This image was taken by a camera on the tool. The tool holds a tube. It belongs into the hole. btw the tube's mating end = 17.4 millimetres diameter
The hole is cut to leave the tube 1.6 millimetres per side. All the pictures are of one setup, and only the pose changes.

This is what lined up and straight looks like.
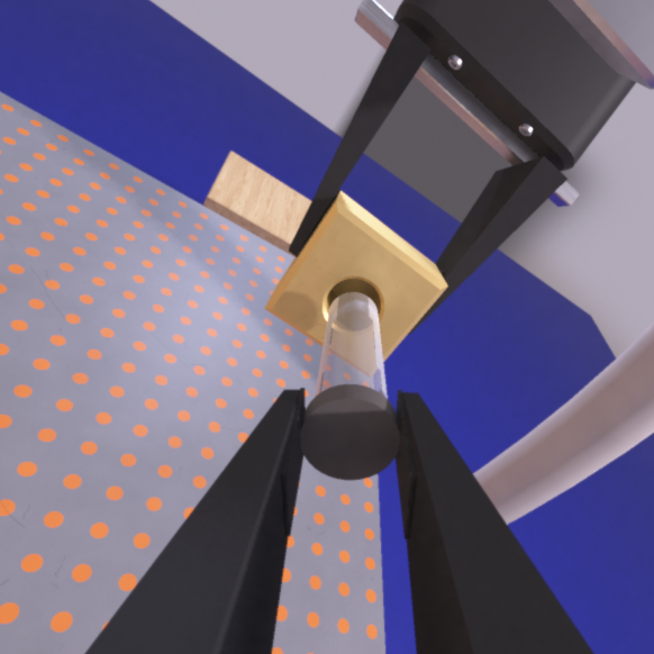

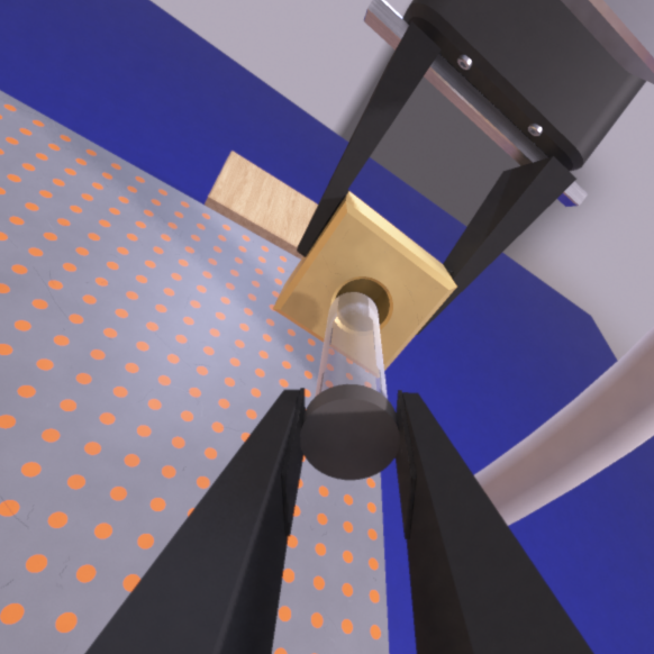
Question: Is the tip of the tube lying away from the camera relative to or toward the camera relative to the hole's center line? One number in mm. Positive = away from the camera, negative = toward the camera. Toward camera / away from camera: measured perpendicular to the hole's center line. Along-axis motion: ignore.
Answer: 0.0

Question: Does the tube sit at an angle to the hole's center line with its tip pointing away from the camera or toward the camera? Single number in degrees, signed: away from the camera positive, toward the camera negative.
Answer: 0
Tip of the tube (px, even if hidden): (353,315)

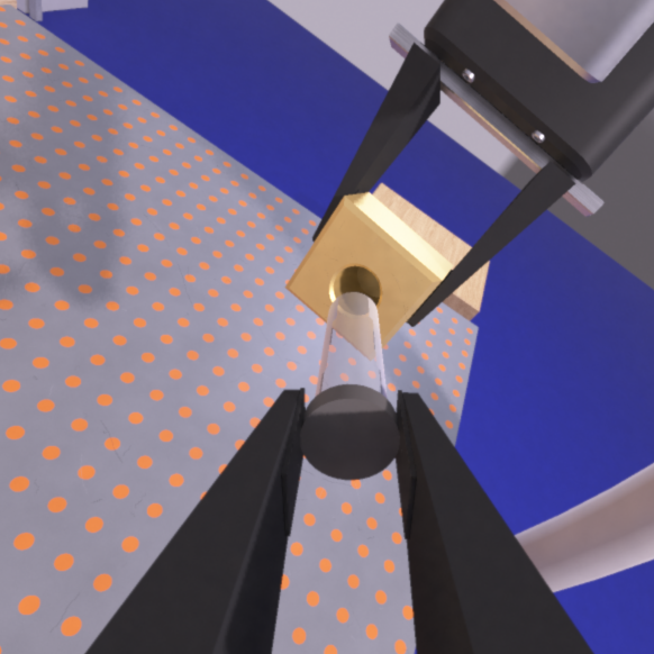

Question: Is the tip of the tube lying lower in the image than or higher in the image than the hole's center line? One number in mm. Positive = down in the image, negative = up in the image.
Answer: +1.0

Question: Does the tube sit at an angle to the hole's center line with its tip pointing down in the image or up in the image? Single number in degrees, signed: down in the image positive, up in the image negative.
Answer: -4
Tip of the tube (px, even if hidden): (353,315)

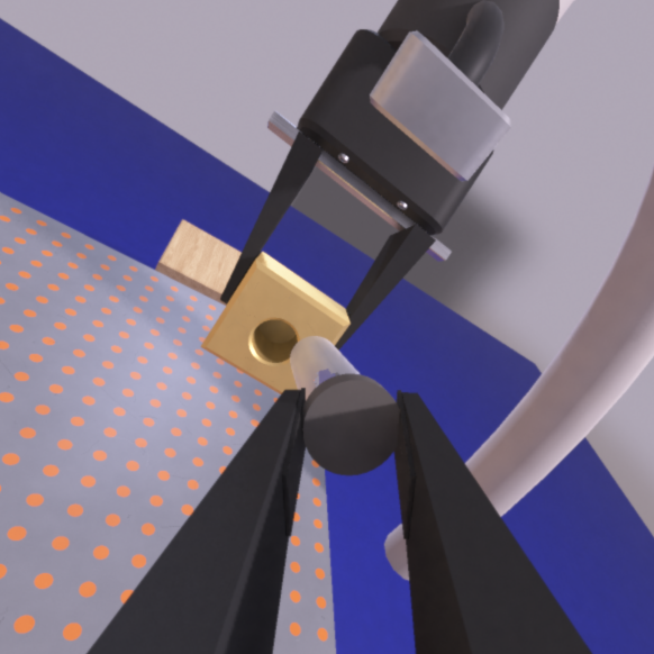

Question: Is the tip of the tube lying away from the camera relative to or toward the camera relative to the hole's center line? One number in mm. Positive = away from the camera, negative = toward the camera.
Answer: -8.7

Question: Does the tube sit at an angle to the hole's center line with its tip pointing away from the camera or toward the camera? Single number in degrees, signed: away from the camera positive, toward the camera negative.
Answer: +8
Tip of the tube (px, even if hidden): (313,359)

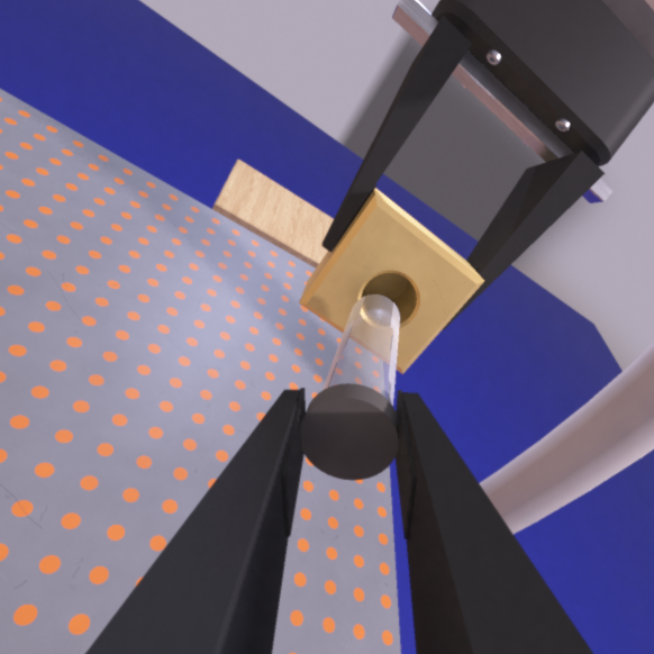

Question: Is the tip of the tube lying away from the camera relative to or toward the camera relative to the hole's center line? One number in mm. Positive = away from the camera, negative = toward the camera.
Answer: +2.0
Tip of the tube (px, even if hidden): (375,317)

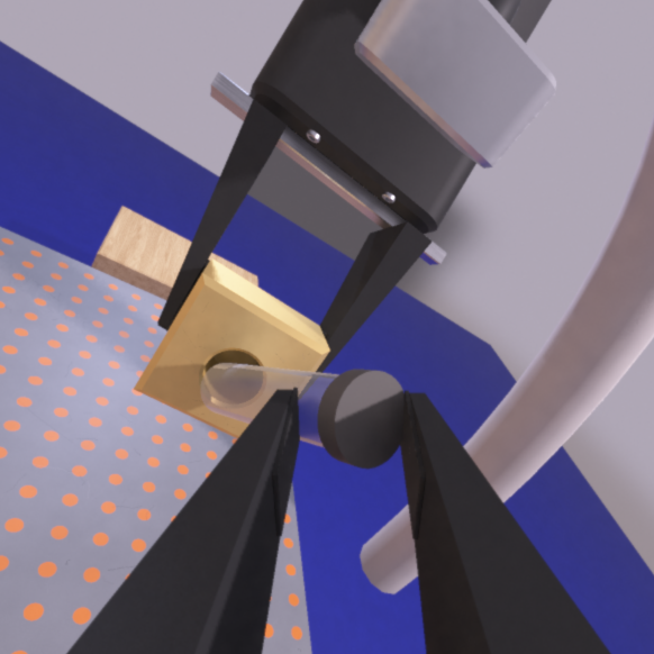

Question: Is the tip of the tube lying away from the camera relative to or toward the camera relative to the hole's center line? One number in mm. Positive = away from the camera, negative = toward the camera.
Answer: +1.2

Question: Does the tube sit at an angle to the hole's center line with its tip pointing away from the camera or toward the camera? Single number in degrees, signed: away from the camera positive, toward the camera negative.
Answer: +22
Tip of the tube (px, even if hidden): (224,388)

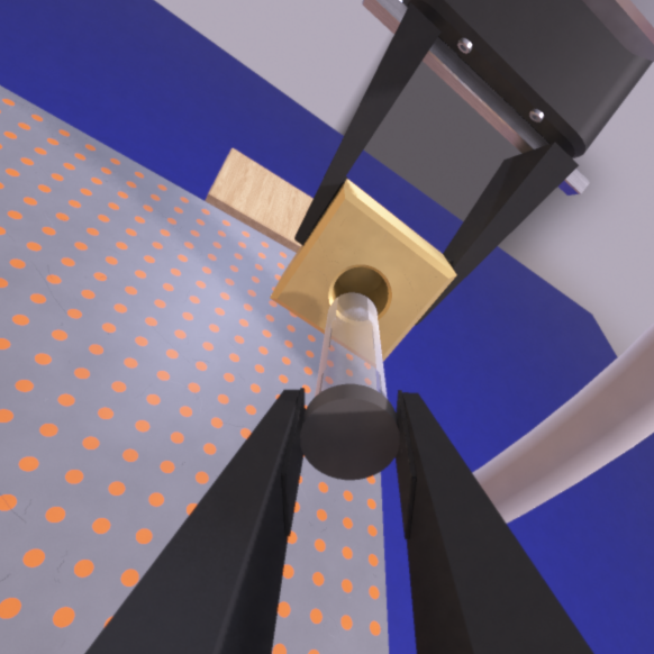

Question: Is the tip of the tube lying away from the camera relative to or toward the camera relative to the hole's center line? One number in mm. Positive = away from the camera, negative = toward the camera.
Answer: +4.6

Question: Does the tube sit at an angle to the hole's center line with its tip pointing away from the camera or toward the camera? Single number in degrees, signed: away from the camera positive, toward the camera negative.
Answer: 0
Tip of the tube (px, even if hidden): (352,315)

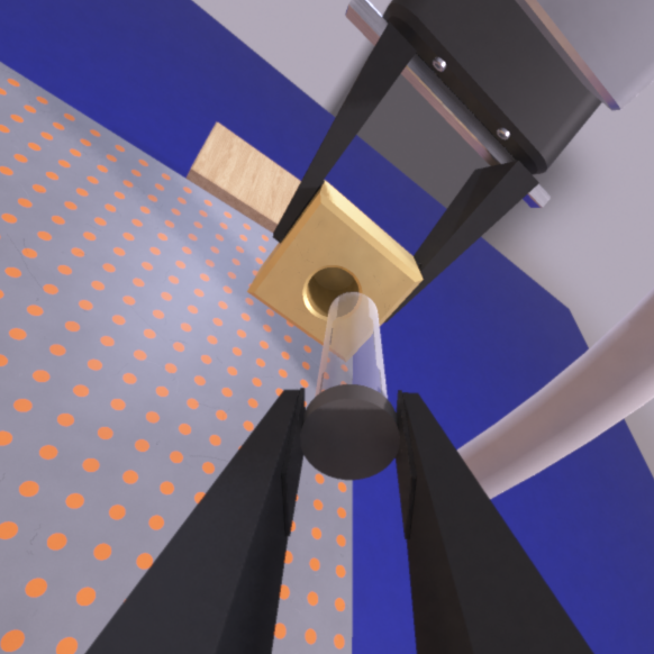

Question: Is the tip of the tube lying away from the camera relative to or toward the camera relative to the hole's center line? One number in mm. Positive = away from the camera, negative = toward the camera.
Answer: +0.4

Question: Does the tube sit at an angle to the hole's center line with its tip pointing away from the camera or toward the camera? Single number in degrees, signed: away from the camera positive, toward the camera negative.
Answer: +2
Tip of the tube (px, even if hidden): (353,315)
